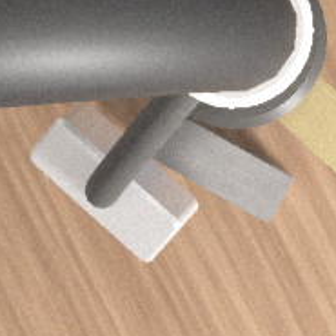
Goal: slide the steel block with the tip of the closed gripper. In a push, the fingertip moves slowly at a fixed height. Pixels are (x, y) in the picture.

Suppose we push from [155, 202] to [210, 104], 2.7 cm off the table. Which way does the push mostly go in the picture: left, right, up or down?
up

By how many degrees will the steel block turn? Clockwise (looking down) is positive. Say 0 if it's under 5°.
52
